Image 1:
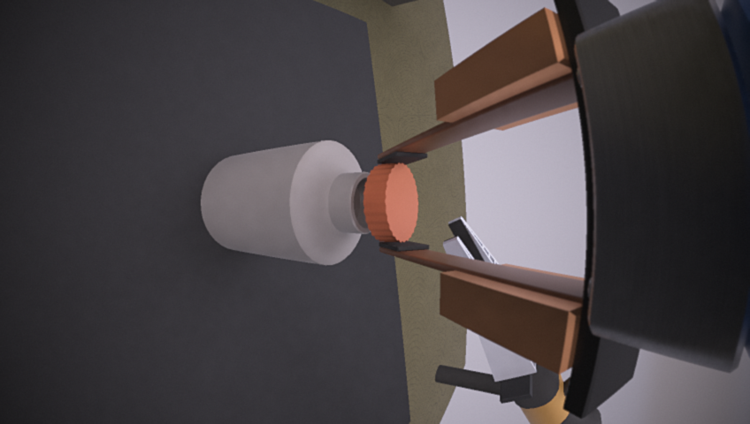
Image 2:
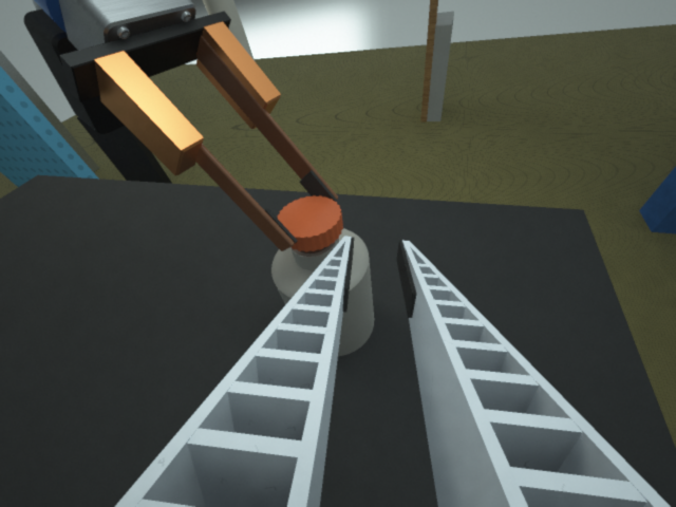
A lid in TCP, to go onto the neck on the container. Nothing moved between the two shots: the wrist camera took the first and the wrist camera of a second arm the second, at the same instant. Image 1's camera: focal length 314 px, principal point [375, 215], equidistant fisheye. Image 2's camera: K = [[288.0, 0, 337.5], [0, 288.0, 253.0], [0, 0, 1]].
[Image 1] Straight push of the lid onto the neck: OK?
Not yet. Tilt the lid's rear end 2° toward the bottom of the picture, pivoting on its leading end. Shift the lid 1.1 mm to the near side. Then guide it straight on.
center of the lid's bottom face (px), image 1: [383, 203]
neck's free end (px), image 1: [367, 203]
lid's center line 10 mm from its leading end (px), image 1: [401, 202]
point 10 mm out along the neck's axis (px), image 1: [384, 203]
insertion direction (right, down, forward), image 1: [-0.87, -0.03, 0.49]
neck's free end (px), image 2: [313, 238]
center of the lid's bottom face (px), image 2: [312, 229]
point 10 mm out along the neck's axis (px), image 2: [310, 227]
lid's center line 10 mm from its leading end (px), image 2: [309, 216]
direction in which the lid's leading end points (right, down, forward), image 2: [0.12, 0.69, 0.72]
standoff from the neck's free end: 8.8 mm
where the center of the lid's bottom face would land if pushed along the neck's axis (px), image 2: [314, 239]
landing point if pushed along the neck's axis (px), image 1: [368, 203]

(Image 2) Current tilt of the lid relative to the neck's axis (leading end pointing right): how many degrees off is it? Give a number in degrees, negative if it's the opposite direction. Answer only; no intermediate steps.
-1

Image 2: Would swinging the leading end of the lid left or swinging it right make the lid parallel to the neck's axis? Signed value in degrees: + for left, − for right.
-1
